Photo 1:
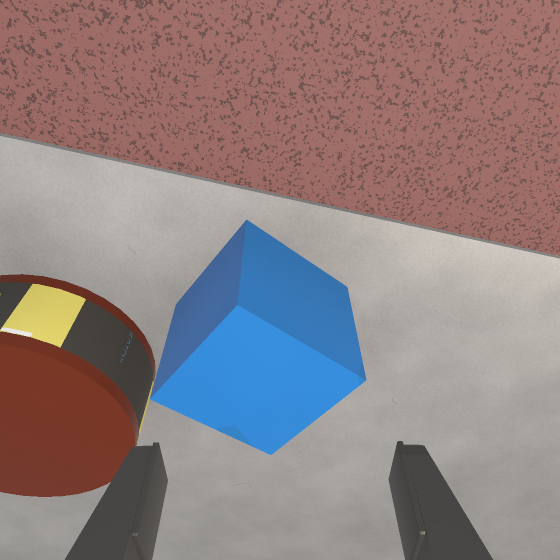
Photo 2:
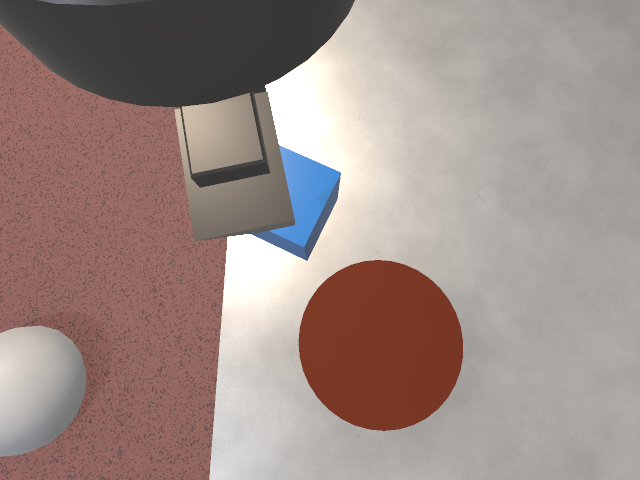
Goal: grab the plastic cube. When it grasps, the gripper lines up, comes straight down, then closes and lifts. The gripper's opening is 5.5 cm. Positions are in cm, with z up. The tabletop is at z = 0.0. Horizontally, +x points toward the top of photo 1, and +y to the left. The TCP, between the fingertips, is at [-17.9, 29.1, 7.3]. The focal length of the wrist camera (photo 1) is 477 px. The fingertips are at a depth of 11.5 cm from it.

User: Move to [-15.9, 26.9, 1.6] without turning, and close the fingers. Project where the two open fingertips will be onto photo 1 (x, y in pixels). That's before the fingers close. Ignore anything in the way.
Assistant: [262, 260] and [438, 259]

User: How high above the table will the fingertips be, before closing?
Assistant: 1.6 cm

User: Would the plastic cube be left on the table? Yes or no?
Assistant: Yes
